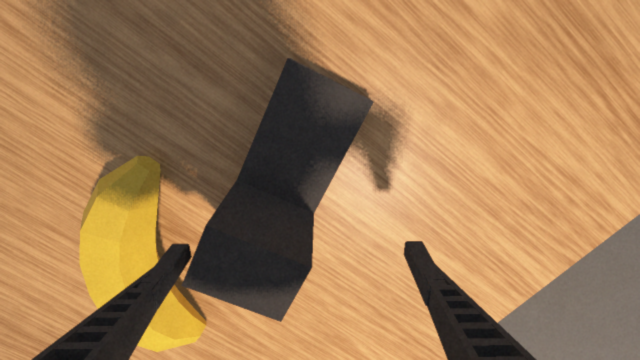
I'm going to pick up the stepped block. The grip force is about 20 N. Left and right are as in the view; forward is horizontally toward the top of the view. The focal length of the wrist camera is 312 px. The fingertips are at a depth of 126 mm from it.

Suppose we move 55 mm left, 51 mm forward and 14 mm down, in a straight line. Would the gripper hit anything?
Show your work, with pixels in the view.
Path of the gripper's tip: [297, 249] to [154, 116]
Height above the table: 38 mm to 24 mm
Nothing is in the way.
Answer: No.
